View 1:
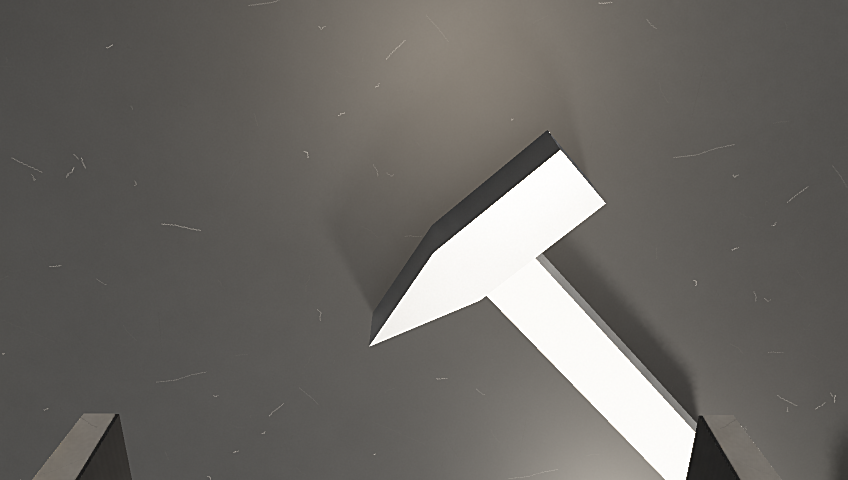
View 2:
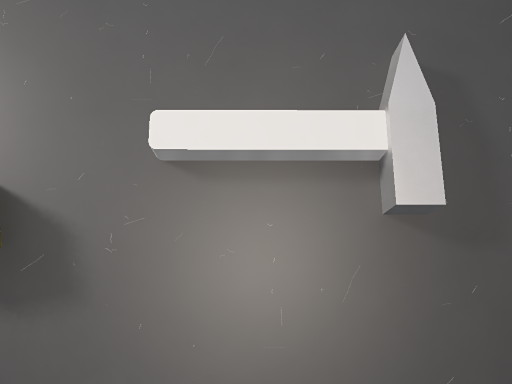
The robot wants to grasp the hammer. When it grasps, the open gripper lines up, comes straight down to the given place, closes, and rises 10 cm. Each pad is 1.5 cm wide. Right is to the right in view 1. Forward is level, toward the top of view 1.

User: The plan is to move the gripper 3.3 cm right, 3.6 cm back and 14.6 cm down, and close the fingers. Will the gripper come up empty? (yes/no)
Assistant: yes
